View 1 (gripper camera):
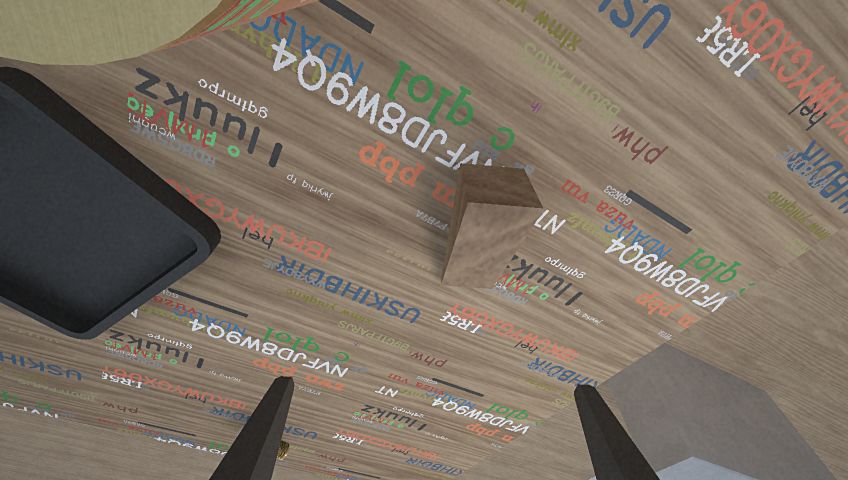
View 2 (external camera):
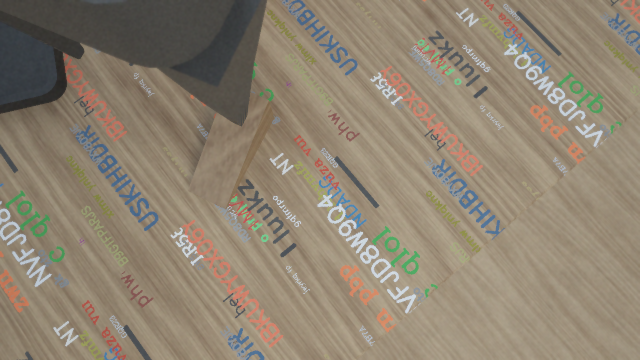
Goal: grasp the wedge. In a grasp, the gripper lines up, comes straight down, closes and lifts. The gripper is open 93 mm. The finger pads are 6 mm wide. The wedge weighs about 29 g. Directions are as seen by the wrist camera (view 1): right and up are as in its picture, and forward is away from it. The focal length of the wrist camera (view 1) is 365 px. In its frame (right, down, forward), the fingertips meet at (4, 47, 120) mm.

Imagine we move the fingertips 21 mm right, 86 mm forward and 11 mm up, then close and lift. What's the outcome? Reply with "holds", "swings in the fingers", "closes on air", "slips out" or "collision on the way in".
closes on air

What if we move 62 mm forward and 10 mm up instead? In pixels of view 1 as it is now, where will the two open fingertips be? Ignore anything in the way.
(338, 312) and (524, 318)

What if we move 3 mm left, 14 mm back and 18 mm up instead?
(267, 335) and (585, 345)

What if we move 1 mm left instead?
(288, 380) and (571, 388)

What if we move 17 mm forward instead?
(310, 362) and (556, 369)

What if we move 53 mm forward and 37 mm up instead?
(333, 258) and (529, 265)

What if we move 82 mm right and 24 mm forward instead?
(526, 357) and (758, 363)

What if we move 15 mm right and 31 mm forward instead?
(357, 351) and (580, 357)
